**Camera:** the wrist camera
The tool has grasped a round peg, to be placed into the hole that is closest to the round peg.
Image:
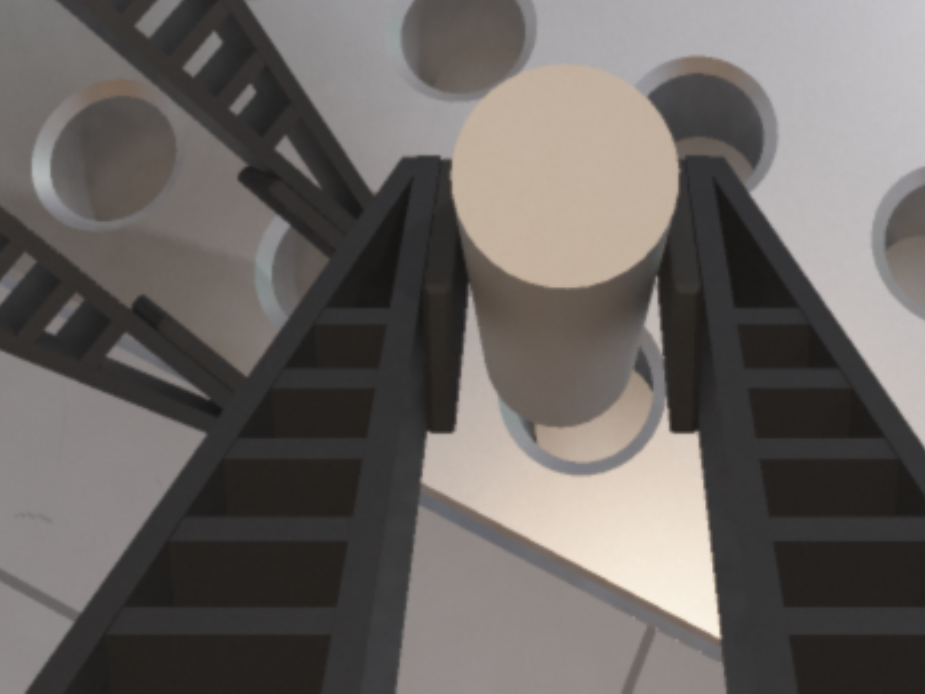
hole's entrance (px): (581, 385)
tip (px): (559, 347)
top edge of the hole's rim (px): (581, 313)
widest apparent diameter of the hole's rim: 147 px
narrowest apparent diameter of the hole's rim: 140 px
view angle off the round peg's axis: 10°

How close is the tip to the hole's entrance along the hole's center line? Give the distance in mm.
Unclear when looking along the axis: about 22 to 45 mm. A look from the side would settle it.
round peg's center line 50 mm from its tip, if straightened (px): (507, 225)
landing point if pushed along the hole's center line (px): (581, 397)

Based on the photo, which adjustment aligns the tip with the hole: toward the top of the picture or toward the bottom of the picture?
up

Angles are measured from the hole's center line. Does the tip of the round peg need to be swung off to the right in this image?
Yes.
